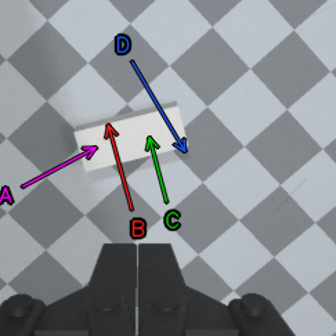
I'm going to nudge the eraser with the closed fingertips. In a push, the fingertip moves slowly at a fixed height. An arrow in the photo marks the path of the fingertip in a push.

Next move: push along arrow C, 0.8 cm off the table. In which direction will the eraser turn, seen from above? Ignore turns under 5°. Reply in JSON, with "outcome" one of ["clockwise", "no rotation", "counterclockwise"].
{"outcome": "counterclockwise"}
